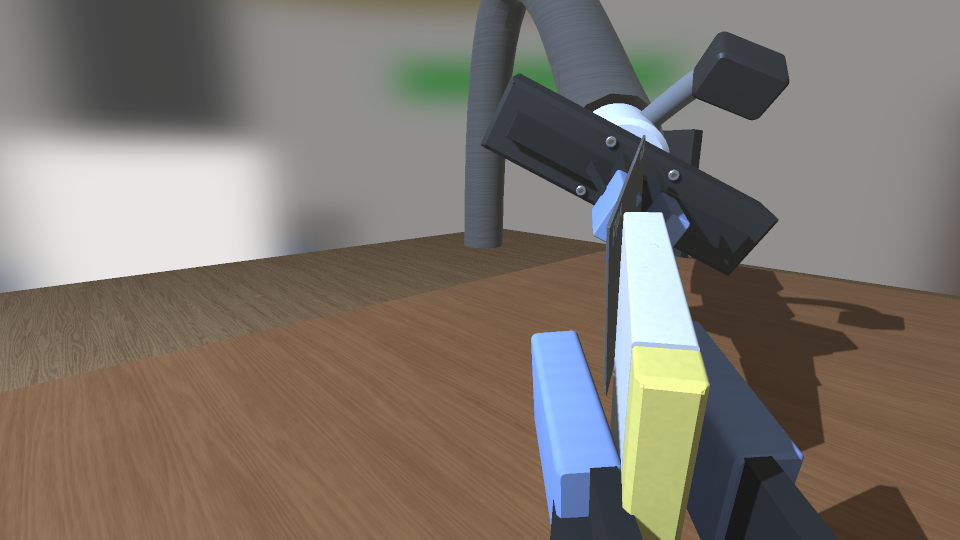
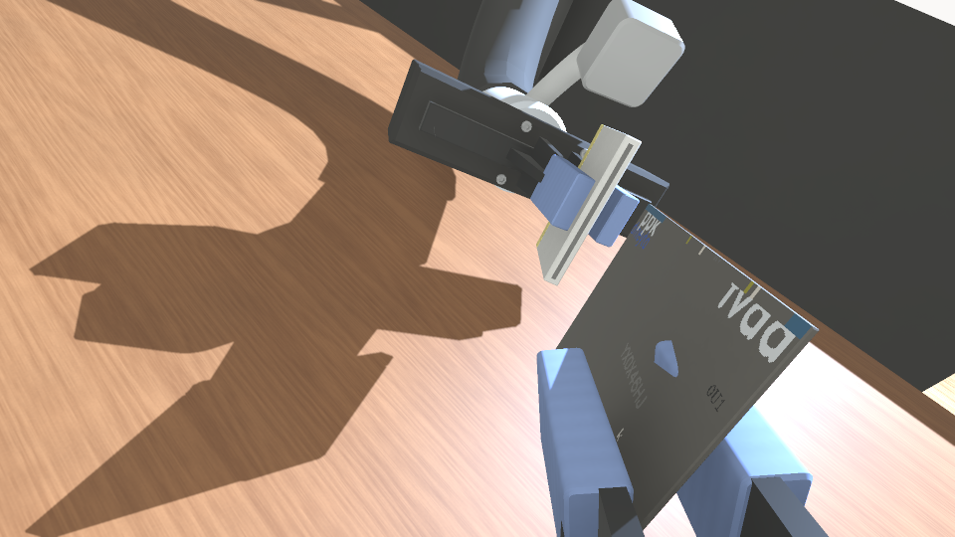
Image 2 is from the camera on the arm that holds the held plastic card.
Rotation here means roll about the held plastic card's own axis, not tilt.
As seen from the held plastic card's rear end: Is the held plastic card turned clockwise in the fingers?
Yes
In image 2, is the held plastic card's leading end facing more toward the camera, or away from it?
Away
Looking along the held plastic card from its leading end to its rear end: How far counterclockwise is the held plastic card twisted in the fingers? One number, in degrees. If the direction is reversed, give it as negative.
32
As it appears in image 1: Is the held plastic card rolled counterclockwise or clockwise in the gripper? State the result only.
Counterclockwise
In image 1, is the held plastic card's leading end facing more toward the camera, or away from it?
Toward
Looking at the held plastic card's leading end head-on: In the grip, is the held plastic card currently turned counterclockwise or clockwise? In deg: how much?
Counterclockwise, 32°
